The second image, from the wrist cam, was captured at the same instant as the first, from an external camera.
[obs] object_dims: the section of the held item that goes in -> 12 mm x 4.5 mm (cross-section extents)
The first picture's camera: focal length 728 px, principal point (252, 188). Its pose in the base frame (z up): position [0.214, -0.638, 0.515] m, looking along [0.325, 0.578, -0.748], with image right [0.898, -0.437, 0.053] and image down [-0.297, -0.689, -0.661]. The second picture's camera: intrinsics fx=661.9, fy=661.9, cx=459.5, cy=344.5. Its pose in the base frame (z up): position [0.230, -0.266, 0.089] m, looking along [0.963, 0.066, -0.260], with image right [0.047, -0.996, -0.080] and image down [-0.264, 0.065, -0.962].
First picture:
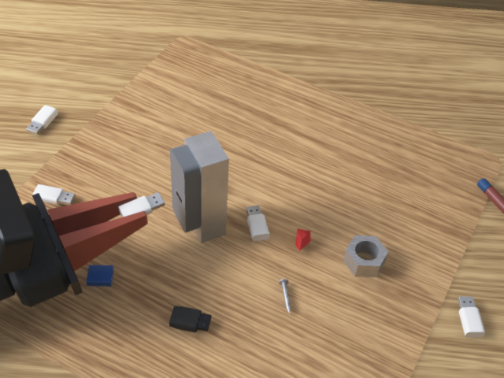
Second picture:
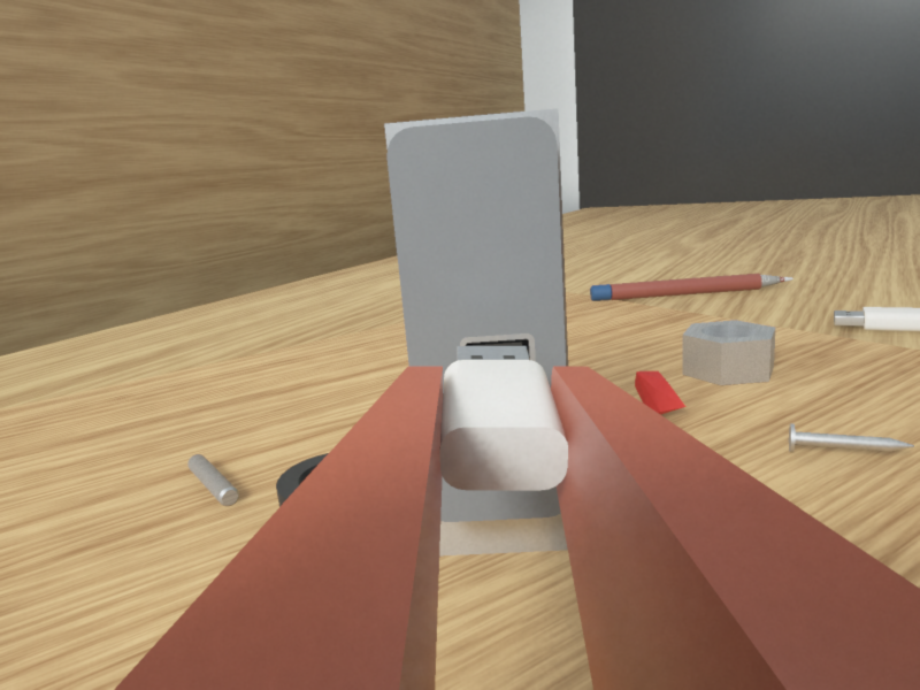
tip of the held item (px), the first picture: (161, 198)
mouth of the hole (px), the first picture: (179, 196)
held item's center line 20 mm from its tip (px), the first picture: (139, 208)
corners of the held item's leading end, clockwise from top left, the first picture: (158, 191), (164, 202), (165, 205), (159, 194)
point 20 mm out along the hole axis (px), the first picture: (156, 204)
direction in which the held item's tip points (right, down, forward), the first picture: [0.88, -0.38, 0.29]
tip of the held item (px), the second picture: (491, 357)
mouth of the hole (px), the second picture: (497, 352)
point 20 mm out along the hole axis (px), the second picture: (498, 385)
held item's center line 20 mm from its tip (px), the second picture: (497, 406)
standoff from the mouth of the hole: 15 mm
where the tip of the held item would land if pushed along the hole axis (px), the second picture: (491, 336)
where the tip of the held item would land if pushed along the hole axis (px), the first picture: (178, 193)

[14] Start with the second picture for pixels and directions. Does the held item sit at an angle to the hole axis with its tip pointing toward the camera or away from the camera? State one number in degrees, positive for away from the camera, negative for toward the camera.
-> -4

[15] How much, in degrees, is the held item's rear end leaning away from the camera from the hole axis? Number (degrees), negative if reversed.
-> 4

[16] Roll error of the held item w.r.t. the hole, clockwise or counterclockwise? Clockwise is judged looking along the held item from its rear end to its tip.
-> clockwise

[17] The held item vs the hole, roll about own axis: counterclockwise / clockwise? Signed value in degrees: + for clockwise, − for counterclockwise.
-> 5

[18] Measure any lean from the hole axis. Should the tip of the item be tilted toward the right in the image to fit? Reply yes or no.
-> yes

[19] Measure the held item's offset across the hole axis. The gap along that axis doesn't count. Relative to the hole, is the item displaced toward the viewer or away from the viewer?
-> Toward the viewer

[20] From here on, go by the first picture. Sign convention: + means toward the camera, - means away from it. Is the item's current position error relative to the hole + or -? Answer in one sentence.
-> The error is +.

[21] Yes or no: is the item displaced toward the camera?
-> Yes
